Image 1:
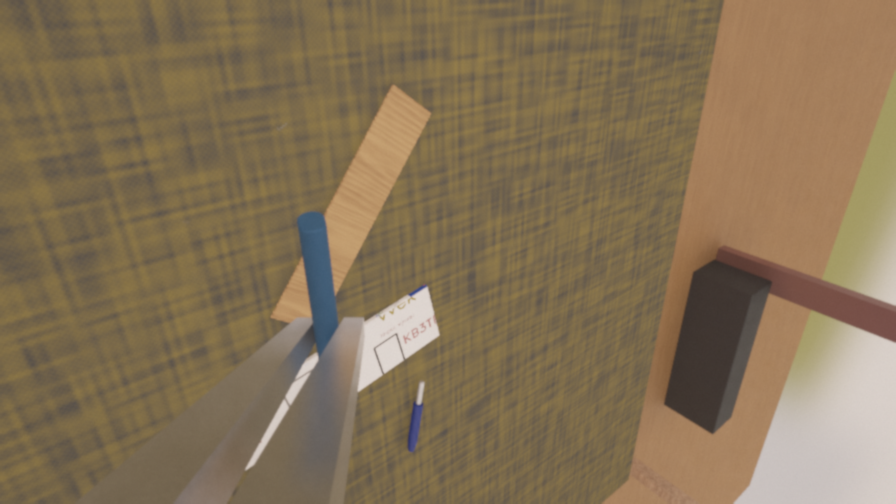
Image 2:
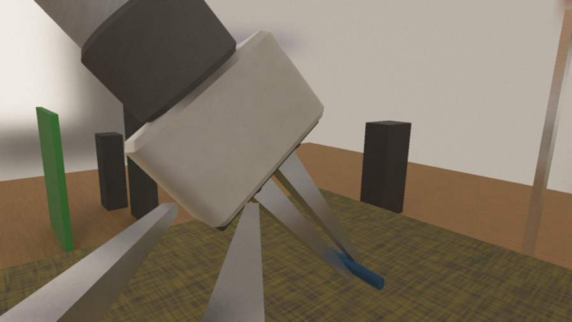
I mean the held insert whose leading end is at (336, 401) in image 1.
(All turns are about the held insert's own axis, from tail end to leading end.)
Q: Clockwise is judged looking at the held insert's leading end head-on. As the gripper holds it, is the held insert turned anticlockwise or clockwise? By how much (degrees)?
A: clockwise, 18°
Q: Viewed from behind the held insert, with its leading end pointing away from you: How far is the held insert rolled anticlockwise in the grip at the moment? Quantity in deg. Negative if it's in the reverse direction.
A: 18
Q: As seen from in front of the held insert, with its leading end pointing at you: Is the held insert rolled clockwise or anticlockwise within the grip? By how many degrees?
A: clockwise, 18°
